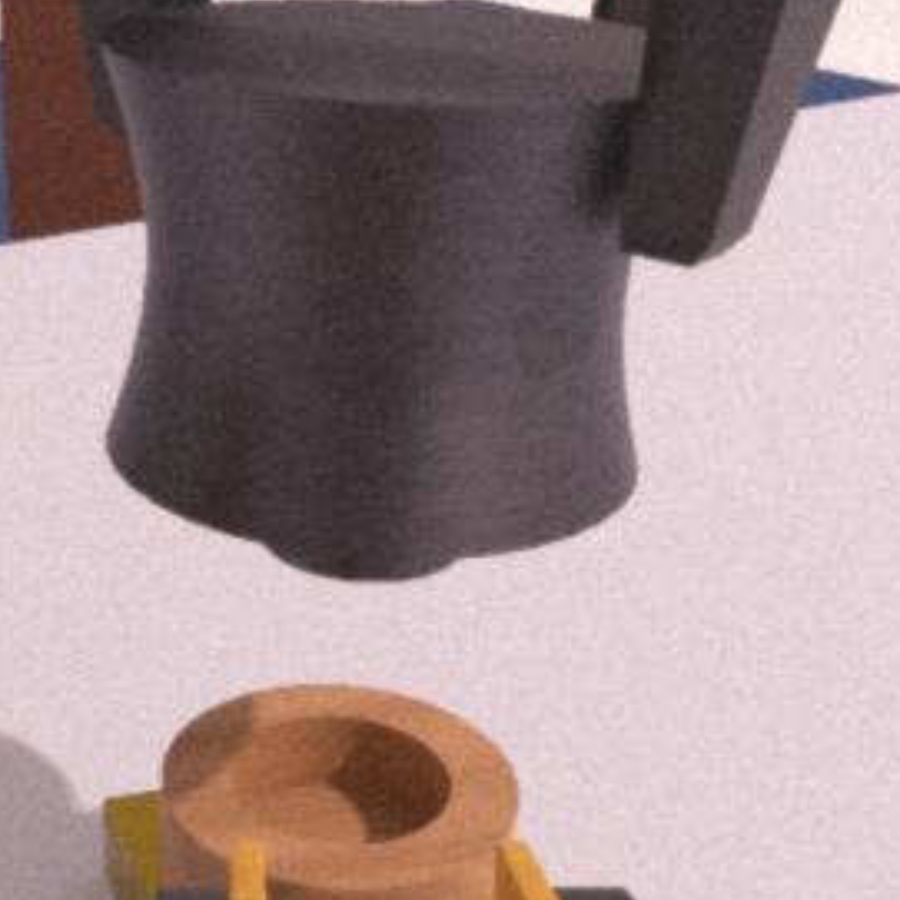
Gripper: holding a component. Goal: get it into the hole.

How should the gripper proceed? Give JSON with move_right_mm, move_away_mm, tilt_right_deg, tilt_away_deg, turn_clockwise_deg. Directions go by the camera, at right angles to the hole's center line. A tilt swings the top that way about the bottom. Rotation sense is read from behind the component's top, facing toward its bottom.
{"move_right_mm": -0.1, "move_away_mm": -0.1, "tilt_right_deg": 0, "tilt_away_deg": 0, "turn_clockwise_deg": 0}
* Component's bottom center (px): [361, 535]
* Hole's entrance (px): [339, 776]
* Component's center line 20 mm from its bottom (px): [386, 245]
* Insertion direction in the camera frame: [-0.03, 0.83, 0.56]
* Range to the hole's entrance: 12.0 cm
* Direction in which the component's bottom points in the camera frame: [-0.03, 0.83, 0.55]
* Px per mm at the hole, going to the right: 13.0
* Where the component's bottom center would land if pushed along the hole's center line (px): [340, 776]
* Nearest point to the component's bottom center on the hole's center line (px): [360, 536]
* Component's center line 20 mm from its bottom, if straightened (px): [386, 245]
